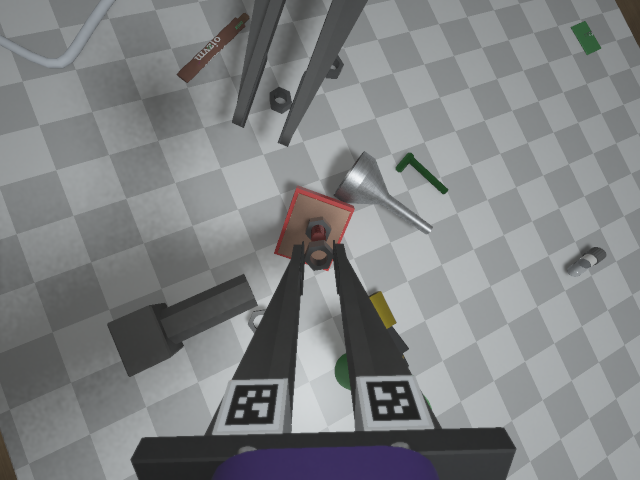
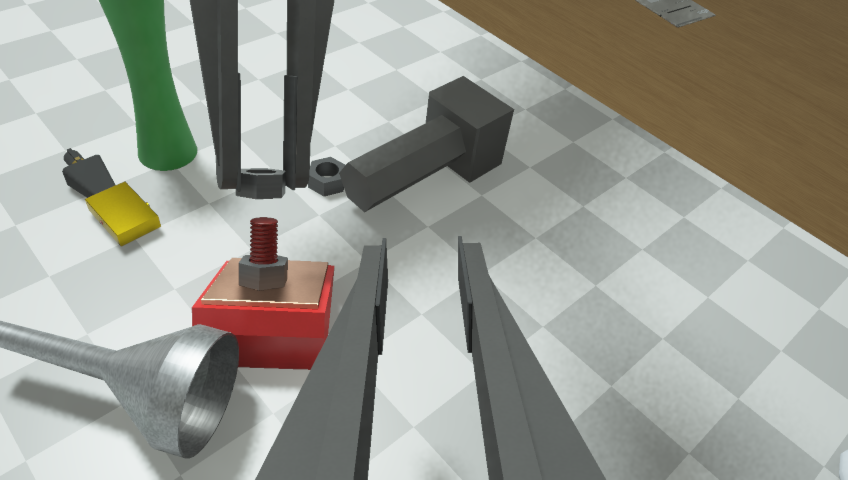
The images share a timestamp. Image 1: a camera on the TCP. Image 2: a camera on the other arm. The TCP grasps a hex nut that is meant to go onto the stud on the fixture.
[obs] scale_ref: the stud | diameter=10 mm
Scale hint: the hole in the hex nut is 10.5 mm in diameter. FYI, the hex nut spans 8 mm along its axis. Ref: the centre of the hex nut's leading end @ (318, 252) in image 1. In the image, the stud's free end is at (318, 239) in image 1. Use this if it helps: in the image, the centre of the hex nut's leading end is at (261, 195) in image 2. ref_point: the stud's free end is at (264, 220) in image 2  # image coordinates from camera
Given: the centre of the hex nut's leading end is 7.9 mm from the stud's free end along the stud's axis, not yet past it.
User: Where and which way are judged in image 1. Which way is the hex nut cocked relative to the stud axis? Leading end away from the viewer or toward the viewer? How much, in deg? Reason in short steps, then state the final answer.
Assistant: Leading end at (318, 252)
10 mm back along its center line: (318, 259)
If it were straight, that would be at (318, 259)
The difference has a component of 0.4 px away from the viewer
At about 1.51 px/mm, that's 0.4 / 1.51 = 0.3 mm
Its rear end leans asin(0.3 / 10) = 2° that way, so its leading end points toward the viewer
=> 2 degrees toward
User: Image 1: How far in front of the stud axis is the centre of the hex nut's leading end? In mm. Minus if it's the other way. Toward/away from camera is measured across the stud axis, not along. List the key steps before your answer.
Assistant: Image 1: leading end at (318, 252), stud at (318, 239)
Image 2: leading end at (261, 195), stud at (264, 220)
Let g be the gap along the axis, d the offset away from image 1's camera, and s the offset to the right in image 1
s ≈ -0.1 mm
In image 1 it looks 7.9 mm out along the axis: 0.37 g + 0.93 d = 7.9
In image 2 it looks 8.9 mm out along the axis: 0.97 g + 0.23 d - 0.05 s = 8.9
Solving: g = 7.9 mm, d = 5.4 mm
=> -5.4
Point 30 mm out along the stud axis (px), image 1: (319, 259)
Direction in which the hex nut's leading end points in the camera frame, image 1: [-0.01, -0.39, 0.92]
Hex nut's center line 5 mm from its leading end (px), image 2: (261, 181)
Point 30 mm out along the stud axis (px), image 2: (265, 135)
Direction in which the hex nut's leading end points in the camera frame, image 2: [-0.06, 0.97, 0.23]
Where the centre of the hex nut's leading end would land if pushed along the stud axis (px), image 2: (261, 216)
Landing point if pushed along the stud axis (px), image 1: (318, 247)
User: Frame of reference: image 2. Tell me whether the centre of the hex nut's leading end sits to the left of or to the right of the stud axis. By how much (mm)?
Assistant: 1.1 mm left
